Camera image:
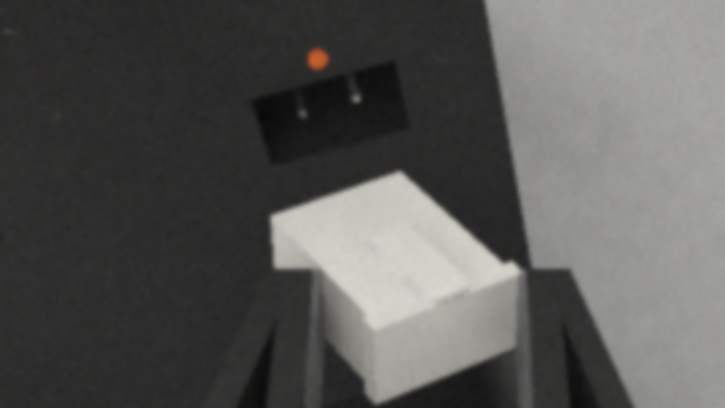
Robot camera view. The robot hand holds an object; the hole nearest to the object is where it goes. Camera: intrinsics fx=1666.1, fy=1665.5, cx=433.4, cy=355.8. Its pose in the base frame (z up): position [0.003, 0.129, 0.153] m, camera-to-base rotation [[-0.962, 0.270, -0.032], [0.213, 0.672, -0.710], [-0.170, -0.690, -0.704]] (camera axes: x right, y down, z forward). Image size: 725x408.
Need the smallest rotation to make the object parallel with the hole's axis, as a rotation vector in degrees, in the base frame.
[1, 0, -20]
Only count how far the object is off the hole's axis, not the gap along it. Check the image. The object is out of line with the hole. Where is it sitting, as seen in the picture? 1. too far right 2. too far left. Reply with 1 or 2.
2
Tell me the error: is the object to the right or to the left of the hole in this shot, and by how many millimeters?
To the left, 2.8 millimeters
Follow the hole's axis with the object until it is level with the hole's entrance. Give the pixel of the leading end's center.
(315, 151)
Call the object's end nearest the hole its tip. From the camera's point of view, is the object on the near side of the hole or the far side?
The far side.
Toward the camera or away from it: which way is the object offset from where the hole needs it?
Away
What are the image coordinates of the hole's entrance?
(332, 114)
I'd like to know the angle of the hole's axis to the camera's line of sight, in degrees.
36 degrees
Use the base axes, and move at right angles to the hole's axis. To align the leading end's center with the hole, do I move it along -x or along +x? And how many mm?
-x, 2.8 mm
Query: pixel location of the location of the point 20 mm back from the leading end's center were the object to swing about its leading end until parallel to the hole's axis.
(373, 357)
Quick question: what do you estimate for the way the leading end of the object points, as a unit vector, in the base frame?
[0.35, -0.94, 0.01]
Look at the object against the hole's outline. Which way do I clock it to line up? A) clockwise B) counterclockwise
B
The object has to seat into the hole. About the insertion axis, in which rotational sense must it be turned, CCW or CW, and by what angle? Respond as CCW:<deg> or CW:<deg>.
CCW:12
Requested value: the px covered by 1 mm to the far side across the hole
7.7
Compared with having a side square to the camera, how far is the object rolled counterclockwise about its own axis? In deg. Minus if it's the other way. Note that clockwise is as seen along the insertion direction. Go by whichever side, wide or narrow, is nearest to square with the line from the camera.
-34
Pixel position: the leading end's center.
(336, 226)
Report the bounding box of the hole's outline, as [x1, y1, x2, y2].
[250, 60, 410, 167]
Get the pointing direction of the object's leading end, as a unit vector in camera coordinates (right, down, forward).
[-0.54, -0.54, 0.64]
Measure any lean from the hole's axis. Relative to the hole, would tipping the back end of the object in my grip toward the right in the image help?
No
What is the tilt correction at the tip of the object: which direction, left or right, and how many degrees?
Right, 20°
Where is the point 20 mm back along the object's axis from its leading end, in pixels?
(441, 330)
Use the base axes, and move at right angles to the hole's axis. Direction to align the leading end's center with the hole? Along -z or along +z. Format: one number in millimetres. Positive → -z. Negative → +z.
-4.1
